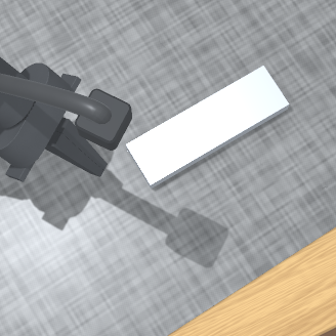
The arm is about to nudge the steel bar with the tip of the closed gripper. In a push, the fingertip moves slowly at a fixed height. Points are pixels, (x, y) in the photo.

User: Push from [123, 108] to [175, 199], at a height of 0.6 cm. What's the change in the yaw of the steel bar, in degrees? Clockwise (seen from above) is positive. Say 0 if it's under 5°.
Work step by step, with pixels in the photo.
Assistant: In the photo, it goes mostly down.
The center of mass is at [207, 126].
The push's line passes left of the center of mass.
Pushing down, left of the center of mass, turns it counterclockwise.
Answer: -40
